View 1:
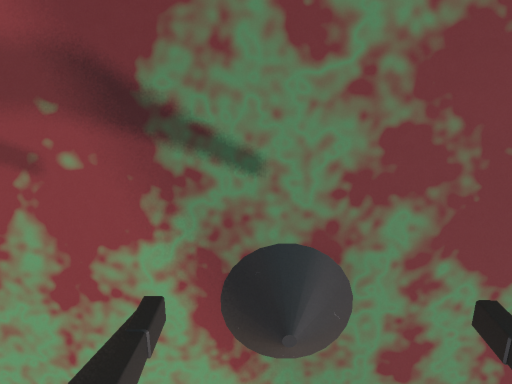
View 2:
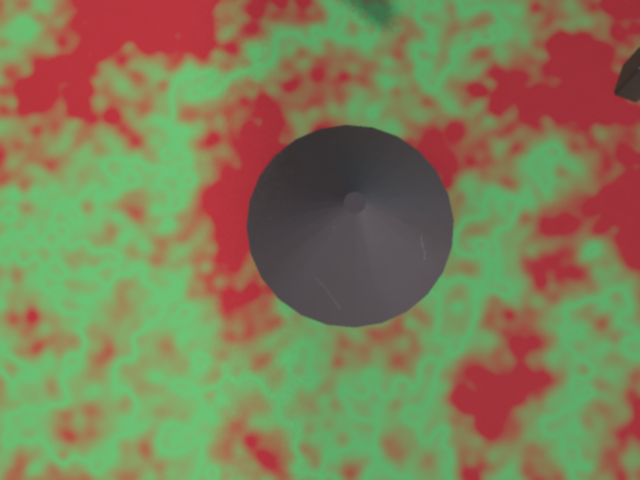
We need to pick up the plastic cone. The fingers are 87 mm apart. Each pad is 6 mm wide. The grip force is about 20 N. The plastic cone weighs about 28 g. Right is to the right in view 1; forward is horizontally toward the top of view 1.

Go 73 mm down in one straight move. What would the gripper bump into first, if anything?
The table
